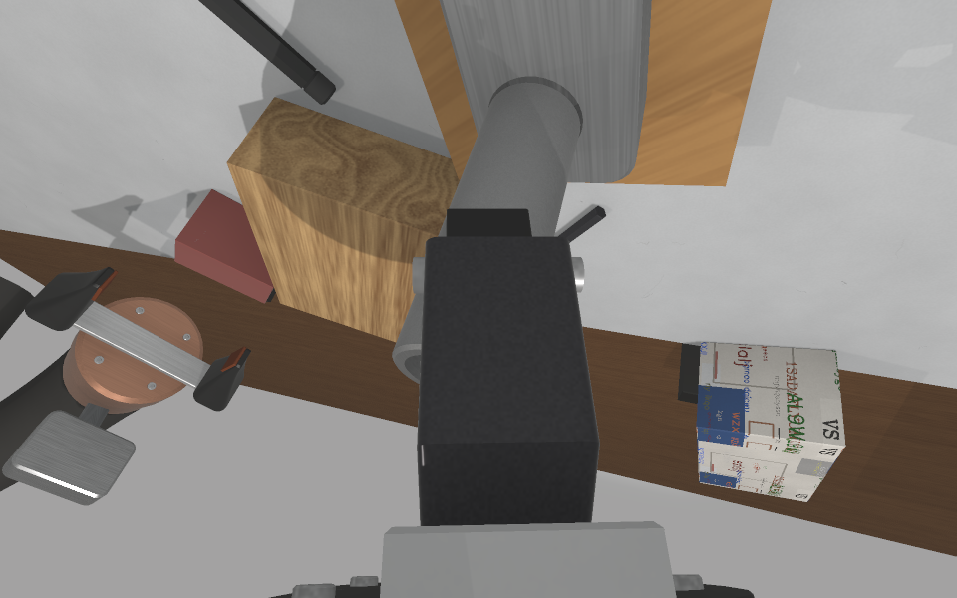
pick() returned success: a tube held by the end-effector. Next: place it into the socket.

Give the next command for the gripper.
It's lined up and straight, so push it straight in.
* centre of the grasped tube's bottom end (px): (532, 124)
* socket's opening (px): (534, 119)
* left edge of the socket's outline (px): (488, 105)
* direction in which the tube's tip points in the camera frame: [0.27, -0.84, 0.48]
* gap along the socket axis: 1.9 mm
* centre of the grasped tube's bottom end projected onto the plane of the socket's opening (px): (534, 119)
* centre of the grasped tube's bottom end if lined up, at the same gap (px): (532, 124)
